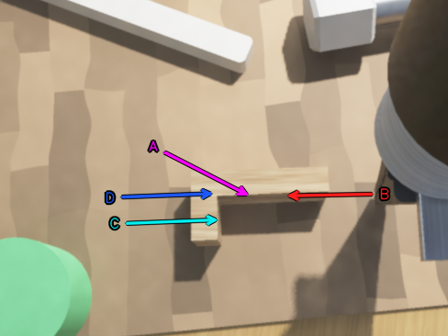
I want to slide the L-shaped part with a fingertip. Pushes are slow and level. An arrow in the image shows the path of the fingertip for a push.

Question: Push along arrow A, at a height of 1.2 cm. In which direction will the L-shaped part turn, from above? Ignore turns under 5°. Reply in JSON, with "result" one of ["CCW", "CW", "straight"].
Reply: {"result": "CCW"}
